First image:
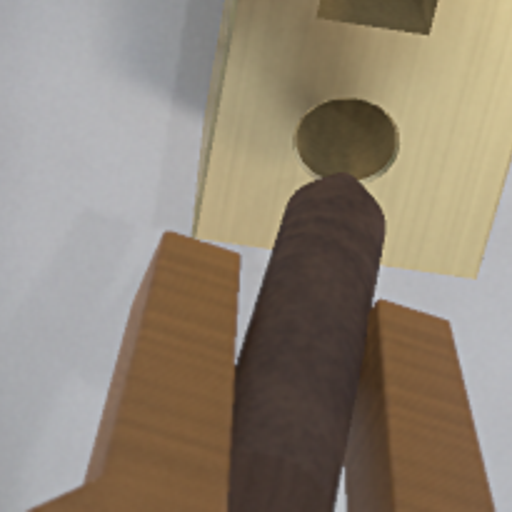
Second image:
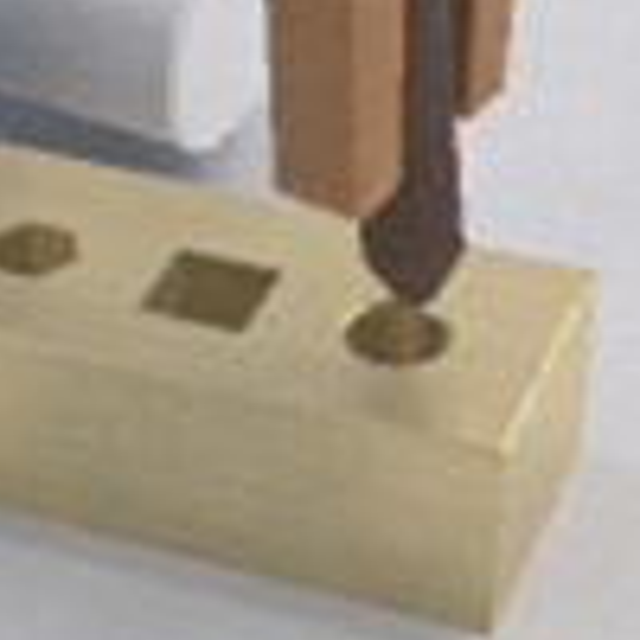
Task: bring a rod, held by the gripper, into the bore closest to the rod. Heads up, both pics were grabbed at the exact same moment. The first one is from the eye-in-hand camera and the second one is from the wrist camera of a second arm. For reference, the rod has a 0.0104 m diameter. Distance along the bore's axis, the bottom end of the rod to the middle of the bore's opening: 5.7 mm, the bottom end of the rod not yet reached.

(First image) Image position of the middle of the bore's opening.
[346, 143]

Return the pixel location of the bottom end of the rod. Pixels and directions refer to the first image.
[343, 190]

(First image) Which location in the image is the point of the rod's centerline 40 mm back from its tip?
[273, 468]

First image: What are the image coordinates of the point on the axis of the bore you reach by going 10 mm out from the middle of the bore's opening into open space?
[349, 199]

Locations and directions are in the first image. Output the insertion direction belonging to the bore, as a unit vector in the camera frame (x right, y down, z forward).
[0.02, -0.42, 0.91]

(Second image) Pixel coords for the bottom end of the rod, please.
[417, 292]

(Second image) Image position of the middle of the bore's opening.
[396, 332]

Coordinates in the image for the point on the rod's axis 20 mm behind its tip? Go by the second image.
[403, 143]

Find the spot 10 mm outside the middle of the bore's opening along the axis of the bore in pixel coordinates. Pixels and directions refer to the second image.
[399, 252]

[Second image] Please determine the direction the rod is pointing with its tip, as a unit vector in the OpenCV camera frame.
[0.13, 0.67, 0.73]

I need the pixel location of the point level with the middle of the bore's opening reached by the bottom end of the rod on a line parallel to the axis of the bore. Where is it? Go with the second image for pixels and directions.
[415, 337]

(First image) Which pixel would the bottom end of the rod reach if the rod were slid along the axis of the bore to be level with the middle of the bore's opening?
[341, 158]

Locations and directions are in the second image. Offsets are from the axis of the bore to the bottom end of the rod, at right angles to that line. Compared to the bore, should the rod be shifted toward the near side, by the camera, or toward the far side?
Toward the far side, 0.8 mm.

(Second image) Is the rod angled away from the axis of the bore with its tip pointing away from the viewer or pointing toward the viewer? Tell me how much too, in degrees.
Away, 9 degrees

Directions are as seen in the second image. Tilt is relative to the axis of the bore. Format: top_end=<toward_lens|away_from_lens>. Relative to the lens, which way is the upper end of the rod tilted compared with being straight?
top_end=toward_lens

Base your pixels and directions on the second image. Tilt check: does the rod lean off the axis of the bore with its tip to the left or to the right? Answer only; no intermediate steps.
Right

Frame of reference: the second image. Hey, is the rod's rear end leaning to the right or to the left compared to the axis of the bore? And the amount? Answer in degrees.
Left, 5 degrees

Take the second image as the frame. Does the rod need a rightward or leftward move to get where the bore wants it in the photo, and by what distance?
Leftward, 1.9 mm

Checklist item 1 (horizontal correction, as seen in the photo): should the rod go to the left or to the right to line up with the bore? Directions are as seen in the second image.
Left

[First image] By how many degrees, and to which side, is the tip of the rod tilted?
10° to the right

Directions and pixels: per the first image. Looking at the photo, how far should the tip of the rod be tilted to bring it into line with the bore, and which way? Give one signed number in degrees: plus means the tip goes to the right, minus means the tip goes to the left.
-10°
